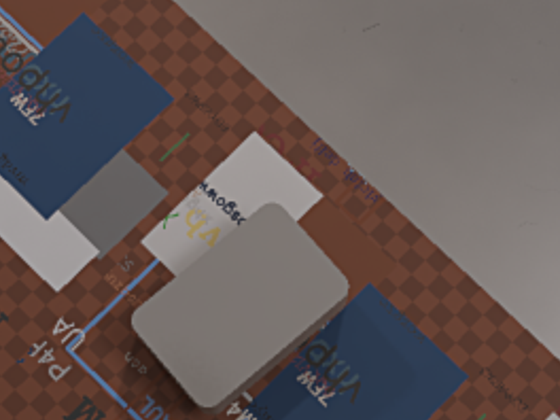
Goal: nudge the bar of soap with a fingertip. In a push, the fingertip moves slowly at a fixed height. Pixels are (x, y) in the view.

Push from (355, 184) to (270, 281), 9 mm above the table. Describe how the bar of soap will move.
It slides along with almost no turn.
